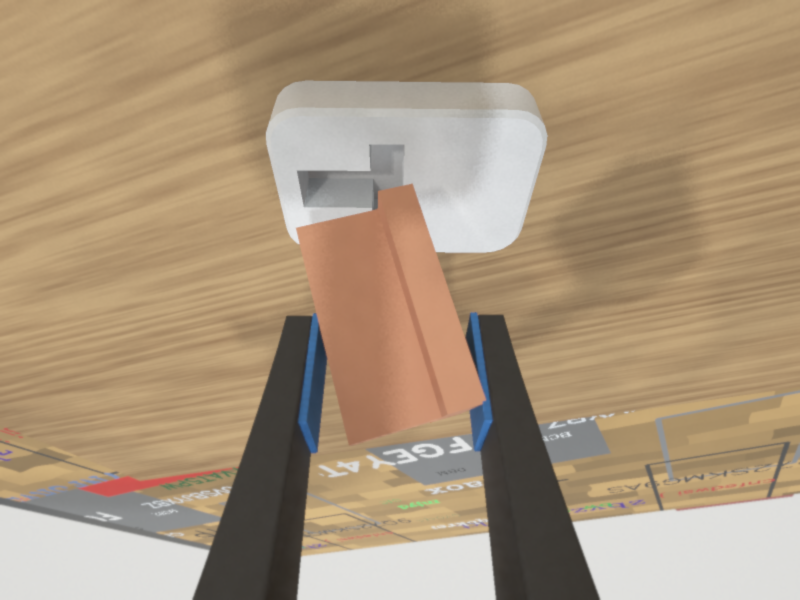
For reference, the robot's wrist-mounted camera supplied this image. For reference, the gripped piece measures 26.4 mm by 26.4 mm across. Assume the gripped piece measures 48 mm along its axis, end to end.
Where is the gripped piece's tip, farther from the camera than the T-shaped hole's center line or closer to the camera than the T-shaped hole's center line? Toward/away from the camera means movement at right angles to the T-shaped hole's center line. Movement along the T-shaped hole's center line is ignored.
Closer
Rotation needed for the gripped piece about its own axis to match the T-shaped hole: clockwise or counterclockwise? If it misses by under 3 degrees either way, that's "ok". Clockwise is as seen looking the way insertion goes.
ok
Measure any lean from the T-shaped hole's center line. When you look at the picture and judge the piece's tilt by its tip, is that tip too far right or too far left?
The tip is too far left.
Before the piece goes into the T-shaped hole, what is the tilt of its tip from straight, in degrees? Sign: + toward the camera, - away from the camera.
+19°
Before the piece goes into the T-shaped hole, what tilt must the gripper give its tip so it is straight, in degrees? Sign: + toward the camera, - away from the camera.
-19°
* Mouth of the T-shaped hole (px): [352, 189]
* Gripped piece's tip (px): [354, 226]
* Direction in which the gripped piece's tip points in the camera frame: [-0.28, -0.92, 0.28]
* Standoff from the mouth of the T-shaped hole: 18 mm
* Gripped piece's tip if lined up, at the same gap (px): [347, 236]
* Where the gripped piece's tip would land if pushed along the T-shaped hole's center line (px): [358, 179]
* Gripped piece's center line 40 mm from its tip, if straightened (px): [343, 375]
